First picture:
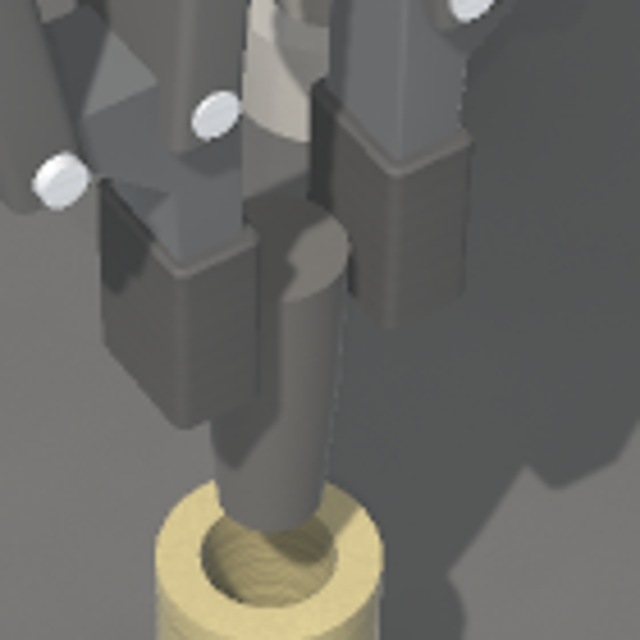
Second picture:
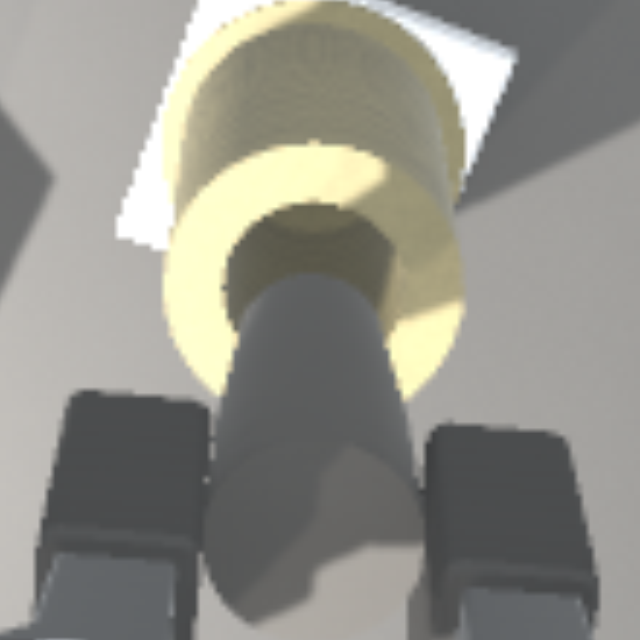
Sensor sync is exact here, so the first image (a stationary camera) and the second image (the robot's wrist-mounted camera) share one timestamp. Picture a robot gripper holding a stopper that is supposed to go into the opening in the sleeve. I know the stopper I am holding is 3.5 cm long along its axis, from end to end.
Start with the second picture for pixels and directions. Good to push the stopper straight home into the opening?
Yes. It's lined up and straight, so guide it straight in.

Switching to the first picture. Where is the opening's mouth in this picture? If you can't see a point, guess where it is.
(268, 554)

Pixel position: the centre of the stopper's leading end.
(269, 491)

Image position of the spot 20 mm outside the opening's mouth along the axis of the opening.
(270, 423)

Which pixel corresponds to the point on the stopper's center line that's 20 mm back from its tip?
(272, 355)

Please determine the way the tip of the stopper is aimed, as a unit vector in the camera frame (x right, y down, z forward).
[0.05, 0.63, 0.78]

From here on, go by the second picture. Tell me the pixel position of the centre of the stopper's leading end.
(311, 342)

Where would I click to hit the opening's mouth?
(314, 289)

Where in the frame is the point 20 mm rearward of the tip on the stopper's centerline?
(312, 449)

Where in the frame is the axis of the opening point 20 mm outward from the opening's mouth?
(315, 387)

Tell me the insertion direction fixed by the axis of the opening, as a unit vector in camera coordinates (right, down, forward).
[-0.05, -0.46, 0.89]

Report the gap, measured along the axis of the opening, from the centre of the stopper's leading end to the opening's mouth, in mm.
10.3 mm

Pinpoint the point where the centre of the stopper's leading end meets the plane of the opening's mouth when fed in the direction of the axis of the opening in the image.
(310, 294)

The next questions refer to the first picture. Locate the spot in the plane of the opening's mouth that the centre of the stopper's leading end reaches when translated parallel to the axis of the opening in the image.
(268, 558)
